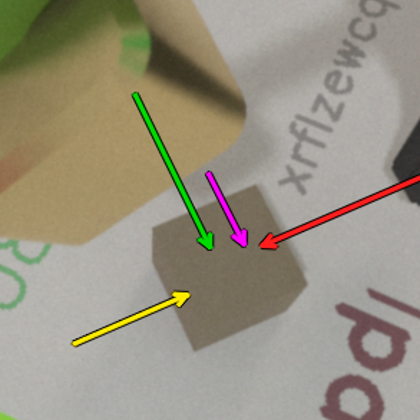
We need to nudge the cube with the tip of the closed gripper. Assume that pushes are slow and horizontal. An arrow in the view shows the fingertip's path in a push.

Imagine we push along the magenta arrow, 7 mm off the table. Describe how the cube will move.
It slides, and turns clockwise by about 15° (seen from above).
